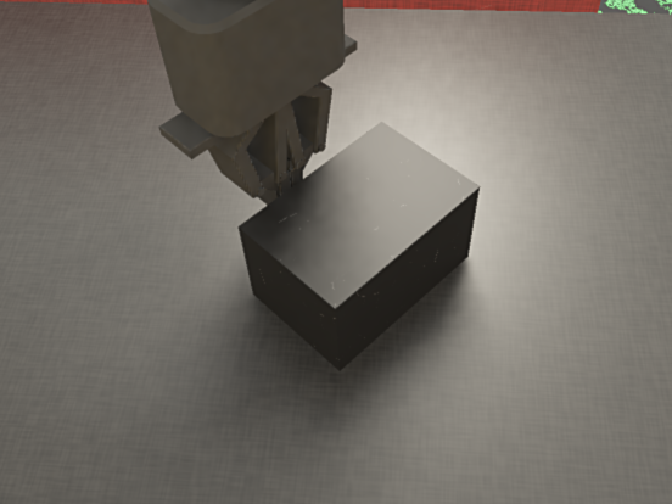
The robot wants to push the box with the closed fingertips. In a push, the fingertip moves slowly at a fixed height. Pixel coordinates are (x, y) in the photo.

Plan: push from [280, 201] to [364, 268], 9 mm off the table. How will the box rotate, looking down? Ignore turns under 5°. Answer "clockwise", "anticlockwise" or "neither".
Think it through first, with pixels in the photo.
In the photo, it goes mostly right.
The center of mass is at [361, 242]. Projected to the push's height, it's at [361, 265].
The push's line passes through the center of mass.
Pushing right, through the center of mass, slides it with almost no turn.
Answer: neither
